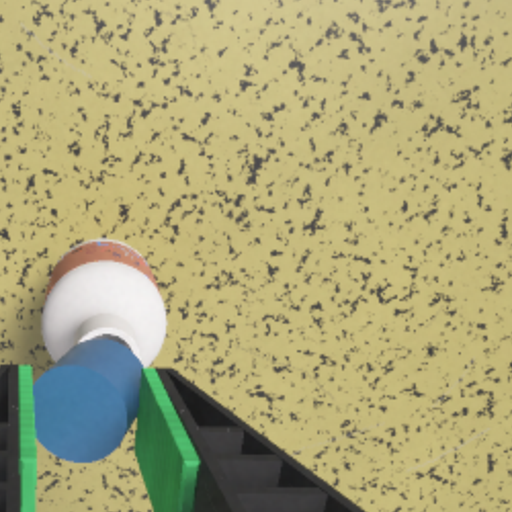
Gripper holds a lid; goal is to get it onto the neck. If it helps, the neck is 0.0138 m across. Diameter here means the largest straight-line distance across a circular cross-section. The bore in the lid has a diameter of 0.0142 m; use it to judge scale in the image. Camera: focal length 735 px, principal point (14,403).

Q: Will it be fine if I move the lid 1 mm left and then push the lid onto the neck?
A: No. That move goes the wrong way. Tilt the lid's rear end 16.5° right and 3.4° to the far side, pivoting on its leading end. Shift the lid 1 mm right. Then slide it straight on.
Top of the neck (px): (106,360)
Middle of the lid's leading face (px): (102,383)
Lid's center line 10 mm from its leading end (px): (87,401)
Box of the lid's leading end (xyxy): [57, 338, 148, 426]
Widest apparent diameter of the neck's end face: 67 px
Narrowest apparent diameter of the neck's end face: 62 px
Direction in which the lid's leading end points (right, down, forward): [0.37, -0.34, 0.86]
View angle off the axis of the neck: 19.8°
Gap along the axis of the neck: 14 mm
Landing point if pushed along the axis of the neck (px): (100,358)
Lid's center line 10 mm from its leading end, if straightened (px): (103,404)
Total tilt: 16.8°
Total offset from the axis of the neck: 1 mm
